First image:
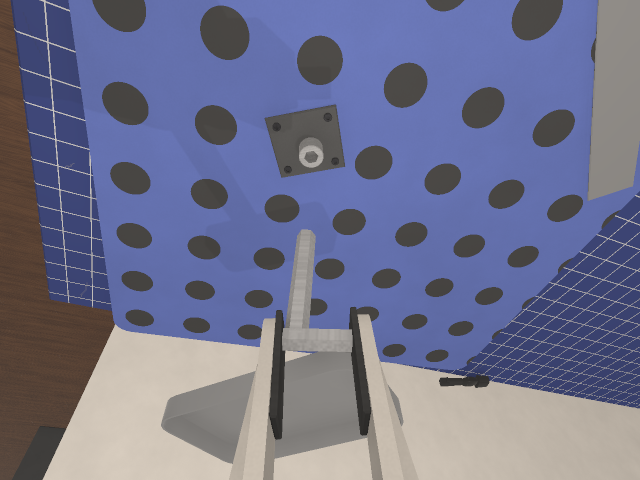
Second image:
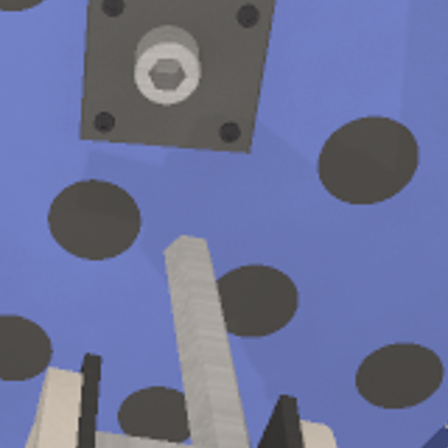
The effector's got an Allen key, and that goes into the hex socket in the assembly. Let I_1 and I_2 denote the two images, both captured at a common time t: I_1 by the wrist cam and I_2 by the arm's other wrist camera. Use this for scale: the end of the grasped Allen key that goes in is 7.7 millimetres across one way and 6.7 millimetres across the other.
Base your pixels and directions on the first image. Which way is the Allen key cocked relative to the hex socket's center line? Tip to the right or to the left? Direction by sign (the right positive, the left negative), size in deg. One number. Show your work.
Tip at (306, 235)
50 mm back along its center line: (295, 339)
If it were straight, that would be at (308, 337)
The difference has a component of 12.5 px to the left
At about 3.19 px/mm, that's 12.5 / 3.19 = 3.9 mm
Its back end leans asin(3.9 / 50) = 4° that way, so its tip points to the right
So: 4

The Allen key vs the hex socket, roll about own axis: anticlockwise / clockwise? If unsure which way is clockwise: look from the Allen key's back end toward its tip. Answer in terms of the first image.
Clockwise

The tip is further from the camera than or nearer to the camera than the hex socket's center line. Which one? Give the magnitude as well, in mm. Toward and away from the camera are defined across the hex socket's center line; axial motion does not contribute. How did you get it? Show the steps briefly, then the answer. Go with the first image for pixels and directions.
The first image: tip at (306, 235), hex socket at (311, 157)
The second image: tip at (187, 253), hex socket at (167, 74)
Let g be the gap along the axis, d the offset away from the first image's camera, and s the offset to the right in the first image
s ≈ -3.3 mm
In the first image it looks 31.6 mm out along the axis: 0.47 g + 0.88 d + 0.02 s = 31.6
In the second image it looks 27.4 mm out along the axis: 0.39 g - 0.89 d - 0.25 s = 27.4
Solving: g = 67.7 mm, d = -0.2 mm
So: Nearer, 0.2 mm

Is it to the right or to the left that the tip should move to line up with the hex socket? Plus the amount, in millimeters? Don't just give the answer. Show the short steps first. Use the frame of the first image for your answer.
Tip at (306, 235), hex socket at (311, 157)
Gap along the axis ≈ 68.2 mm
Pushed straight in, it lands at (305, 156)
Its miss has a component of 5.9 px to the left
Scale that way ≈ 1.79 px/mm
Offset = 5.9 / 1.79 = 3.3 mm
So: Right, 3.3 mm
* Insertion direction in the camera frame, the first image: [-0.04, -0.65, 0.76]
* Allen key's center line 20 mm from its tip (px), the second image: (200, 329)
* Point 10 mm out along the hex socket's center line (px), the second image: (167, 94)
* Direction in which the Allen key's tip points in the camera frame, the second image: [-0.01, -0.58, 0.81]
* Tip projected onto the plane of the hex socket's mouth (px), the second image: (182, 79)

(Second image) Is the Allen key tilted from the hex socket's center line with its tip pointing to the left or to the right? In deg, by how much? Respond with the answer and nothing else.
Left, 5°
